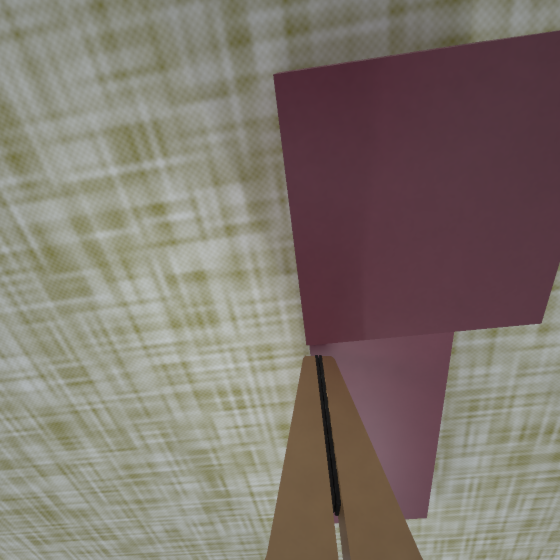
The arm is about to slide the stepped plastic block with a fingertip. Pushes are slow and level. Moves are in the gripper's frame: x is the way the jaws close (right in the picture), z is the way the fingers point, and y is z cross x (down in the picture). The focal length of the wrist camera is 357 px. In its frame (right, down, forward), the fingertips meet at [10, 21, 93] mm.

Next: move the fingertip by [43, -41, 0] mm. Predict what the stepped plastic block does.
It slides along with almost no turn.
